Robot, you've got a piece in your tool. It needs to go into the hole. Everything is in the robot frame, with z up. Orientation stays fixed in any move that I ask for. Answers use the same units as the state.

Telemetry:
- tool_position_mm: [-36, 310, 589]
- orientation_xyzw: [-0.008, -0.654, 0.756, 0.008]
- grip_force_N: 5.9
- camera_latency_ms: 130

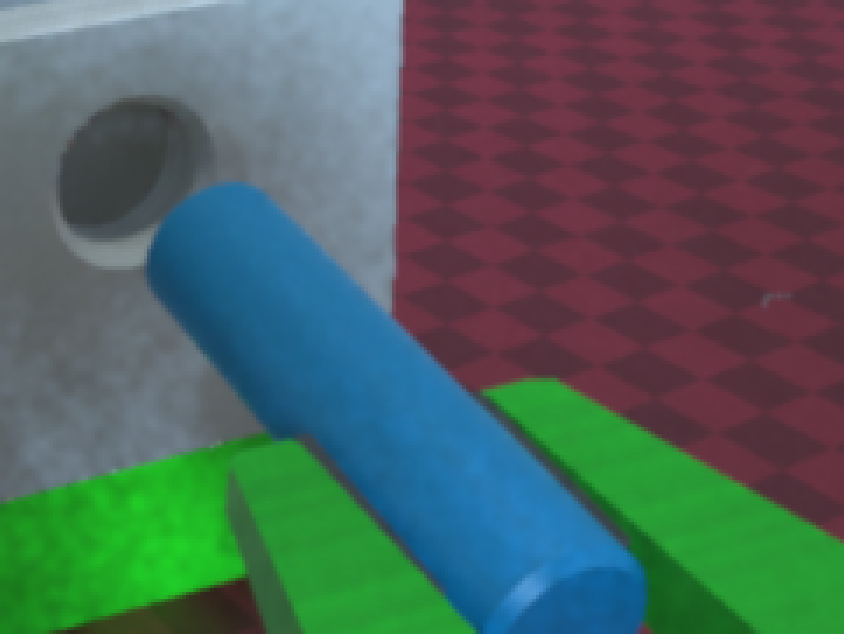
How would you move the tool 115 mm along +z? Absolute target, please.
[-36, 310, 704]
